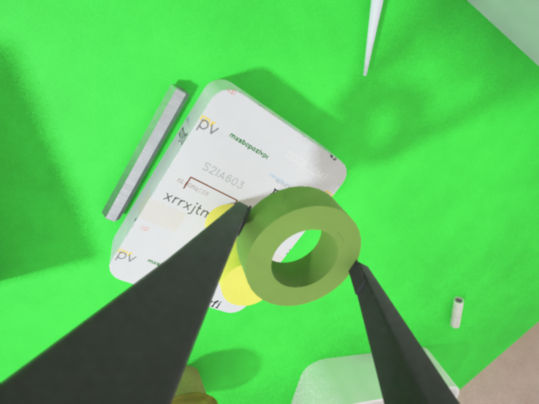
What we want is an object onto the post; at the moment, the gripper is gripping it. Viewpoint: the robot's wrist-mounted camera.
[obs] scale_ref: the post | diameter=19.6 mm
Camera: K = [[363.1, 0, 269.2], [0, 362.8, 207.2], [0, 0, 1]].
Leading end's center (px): (291, 236)
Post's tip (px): (248, 284)
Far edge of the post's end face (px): (258, 302)
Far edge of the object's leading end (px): (305, 273)
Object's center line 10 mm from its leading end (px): (302, 254)
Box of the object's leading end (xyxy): [236, 186, 342, 280]
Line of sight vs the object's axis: 40°
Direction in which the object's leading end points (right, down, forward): [-0.28, -0.49, 0.83]
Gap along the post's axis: 3.0 mm
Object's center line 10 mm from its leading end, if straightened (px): (302, 254)
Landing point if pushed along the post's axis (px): (288, 231)
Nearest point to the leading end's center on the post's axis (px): (251, 290)
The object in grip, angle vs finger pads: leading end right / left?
Left
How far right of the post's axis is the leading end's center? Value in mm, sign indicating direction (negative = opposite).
19.9
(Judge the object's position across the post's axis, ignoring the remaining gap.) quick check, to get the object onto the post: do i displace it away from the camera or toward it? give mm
away from the camera, 14.4 mm
